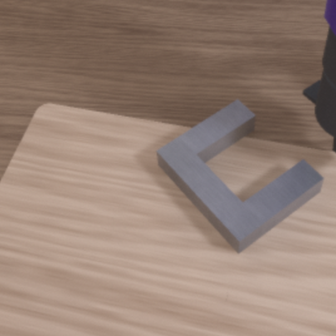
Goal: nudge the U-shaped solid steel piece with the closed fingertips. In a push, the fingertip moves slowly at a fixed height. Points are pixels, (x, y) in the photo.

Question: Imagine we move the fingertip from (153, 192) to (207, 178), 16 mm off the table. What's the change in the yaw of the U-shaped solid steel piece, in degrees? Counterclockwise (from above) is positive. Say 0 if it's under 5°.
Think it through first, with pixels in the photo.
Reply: In the photo, it goes mostly right.
The center of mass is at (230, 176).
The push's line passes through the center of mass.
Pushing right, through the center of mass, slides it with almost no turn.
Answer: 0
